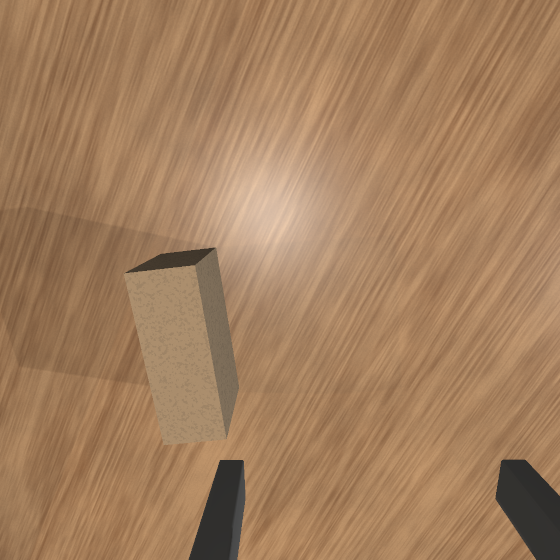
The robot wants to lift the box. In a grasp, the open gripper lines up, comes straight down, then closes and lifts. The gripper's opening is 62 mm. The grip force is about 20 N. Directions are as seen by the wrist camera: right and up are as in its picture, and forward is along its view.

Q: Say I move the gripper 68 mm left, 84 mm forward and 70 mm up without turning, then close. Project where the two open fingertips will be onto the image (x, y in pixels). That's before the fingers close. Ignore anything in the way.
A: (120, 237) and (249, 235)

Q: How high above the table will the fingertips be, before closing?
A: 22 mm

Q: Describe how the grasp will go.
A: The fingers miss it, and close on air.
